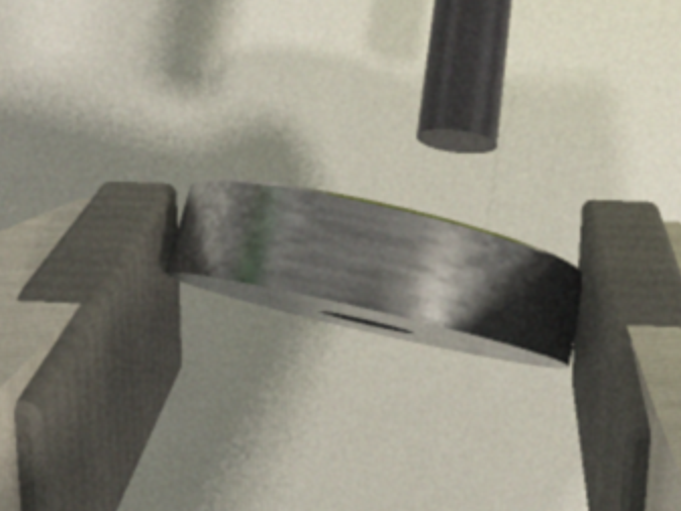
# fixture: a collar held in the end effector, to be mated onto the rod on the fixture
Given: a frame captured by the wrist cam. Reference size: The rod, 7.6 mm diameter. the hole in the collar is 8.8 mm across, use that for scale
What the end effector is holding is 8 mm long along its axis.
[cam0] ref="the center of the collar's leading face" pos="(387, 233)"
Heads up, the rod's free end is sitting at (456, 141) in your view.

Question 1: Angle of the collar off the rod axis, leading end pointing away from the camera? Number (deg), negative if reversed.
-4.1

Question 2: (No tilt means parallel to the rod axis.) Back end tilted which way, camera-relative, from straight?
Away from the camera.

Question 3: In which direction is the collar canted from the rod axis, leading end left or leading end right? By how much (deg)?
Right, 5.5 degrees

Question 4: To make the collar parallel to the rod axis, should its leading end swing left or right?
Left
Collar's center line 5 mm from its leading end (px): (374, 289)
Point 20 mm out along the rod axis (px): (430, 366)
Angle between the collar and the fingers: 56.8 degrees
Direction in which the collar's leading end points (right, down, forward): [0.21, -0.92, 0.33]
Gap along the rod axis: 9 mm
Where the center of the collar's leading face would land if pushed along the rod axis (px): (400, 137)
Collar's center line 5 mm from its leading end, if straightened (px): (379, 289)
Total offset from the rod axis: 5 mm
